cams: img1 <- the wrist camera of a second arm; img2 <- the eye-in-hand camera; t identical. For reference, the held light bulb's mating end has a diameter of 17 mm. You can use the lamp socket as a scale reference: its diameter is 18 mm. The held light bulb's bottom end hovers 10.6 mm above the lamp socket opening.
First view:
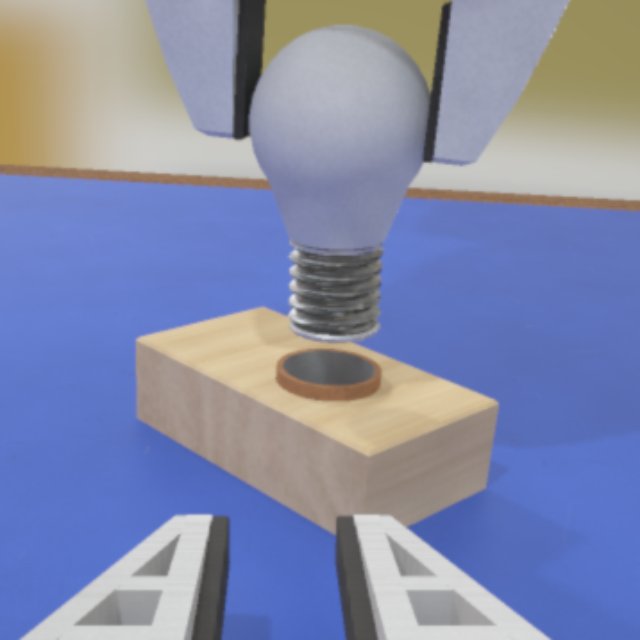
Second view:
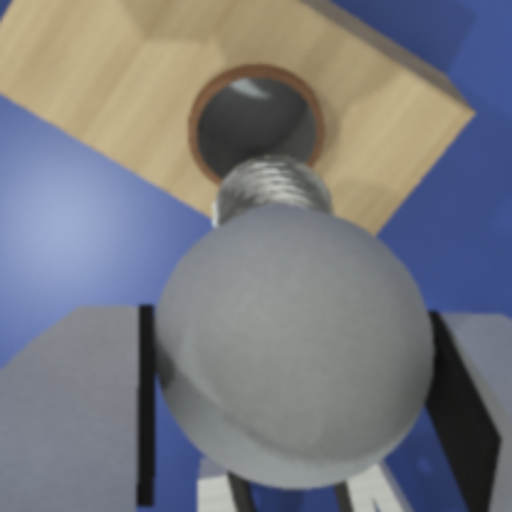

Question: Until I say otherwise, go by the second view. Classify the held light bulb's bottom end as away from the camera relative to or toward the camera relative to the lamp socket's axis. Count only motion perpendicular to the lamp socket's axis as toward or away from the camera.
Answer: away

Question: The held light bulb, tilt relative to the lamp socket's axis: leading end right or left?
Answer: right

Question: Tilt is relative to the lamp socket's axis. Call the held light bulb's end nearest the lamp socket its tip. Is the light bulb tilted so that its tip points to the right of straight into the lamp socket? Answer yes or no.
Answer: yes
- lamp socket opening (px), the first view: (329, 367)
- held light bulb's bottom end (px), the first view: (333, 328)
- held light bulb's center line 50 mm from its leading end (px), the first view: (344, 34)
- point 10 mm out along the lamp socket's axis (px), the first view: (332, 318)
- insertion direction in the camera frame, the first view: [-0.04, 0.90, 0.43]
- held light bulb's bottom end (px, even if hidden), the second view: (272, 207)
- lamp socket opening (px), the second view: (256, 134)
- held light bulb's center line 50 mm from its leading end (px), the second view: (299, 421)
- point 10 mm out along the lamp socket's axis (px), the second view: (261, 159)
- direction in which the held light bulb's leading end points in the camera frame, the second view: [0.10, -0.38, 0.92]
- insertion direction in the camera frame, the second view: [0.07, -0.37, 0.92]
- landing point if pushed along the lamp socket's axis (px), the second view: (265, 177)
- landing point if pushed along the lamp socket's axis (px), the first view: (329, 381)
